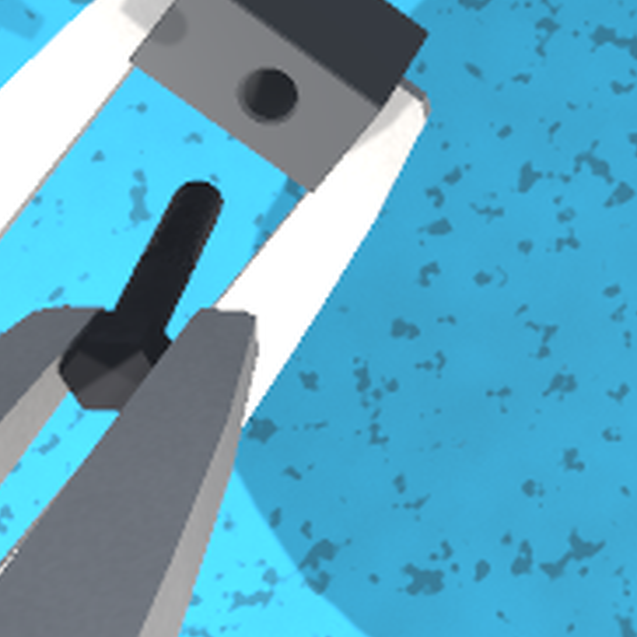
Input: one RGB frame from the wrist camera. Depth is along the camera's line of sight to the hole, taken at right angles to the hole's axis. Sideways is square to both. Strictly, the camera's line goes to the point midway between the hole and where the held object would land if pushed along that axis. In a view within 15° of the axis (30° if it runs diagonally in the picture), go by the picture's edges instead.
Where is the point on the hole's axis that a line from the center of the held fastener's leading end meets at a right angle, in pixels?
(196, 182)
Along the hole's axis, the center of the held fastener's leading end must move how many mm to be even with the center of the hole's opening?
25 mm
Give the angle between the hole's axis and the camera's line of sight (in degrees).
30
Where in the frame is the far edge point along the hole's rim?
(252, 114)
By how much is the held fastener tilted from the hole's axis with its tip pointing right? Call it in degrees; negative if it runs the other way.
-8
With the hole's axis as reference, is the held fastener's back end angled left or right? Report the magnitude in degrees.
8° right
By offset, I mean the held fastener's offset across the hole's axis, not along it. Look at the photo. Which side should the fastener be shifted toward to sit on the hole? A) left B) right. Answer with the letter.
A
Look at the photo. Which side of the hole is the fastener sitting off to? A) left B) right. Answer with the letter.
B
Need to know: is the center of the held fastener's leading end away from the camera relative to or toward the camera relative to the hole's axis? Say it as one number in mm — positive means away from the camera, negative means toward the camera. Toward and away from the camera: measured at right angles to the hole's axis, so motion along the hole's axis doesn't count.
2
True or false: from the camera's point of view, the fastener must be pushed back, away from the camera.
False
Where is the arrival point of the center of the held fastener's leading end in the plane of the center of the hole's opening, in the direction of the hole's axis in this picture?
(270, 111)
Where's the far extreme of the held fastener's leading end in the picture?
(185, 217)
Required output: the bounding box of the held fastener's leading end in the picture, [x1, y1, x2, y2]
[173, 179, 223, 221]
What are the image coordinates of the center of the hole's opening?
(268, 95)
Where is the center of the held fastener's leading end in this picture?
(198, 200)
